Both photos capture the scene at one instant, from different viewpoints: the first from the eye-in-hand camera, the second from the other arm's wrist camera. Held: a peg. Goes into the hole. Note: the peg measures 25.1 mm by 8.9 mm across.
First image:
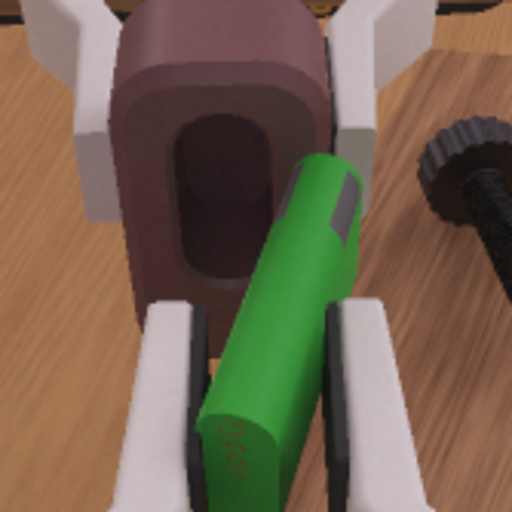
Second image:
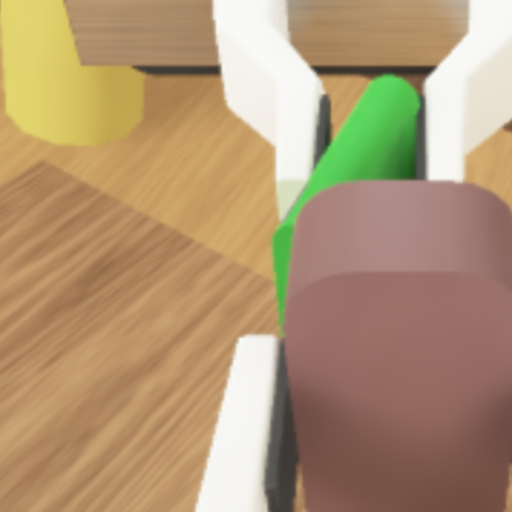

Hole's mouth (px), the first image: (225, 208)
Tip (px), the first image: (326, 226)
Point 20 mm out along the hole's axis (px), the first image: (222, 321)
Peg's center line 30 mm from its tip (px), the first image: (263, 410)
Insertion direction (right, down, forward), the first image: [0.01, -0.73, 0.69]
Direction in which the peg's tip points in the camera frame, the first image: [0.29, -0.74, 0.61]
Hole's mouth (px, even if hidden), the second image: (403, 298)
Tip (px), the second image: (306, 298)
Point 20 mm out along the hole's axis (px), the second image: (403, 203)
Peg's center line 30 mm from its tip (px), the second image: (374, 177)
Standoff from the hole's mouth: 1.9 mm
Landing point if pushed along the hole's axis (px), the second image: (305, 308)
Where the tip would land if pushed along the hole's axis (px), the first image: (325, 217)
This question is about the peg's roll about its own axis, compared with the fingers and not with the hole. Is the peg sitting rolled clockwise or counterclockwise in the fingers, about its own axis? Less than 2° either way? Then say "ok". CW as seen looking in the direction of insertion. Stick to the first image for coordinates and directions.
ok
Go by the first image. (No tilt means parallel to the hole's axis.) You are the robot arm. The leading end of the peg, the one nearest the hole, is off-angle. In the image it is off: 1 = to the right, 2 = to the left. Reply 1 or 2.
1
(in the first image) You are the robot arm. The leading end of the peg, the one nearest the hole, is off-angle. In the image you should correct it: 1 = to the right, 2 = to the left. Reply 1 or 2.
2
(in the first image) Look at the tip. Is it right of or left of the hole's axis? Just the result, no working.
Right
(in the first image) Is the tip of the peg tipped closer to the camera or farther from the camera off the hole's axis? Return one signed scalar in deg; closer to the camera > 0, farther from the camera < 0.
3
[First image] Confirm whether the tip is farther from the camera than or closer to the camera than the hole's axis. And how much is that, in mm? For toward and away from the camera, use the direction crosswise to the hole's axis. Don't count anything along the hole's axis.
Farther, 2.1 mm
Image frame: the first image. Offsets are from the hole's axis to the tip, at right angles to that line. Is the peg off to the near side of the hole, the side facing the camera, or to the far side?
far
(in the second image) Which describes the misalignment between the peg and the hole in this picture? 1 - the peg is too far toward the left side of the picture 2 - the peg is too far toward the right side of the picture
1
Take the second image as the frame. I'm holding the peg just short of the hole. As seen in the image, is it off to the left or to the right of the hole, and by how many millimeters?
To the left, 13.0 mm
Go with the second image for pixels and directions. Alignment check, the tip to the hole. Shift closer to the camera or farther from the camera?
Closer
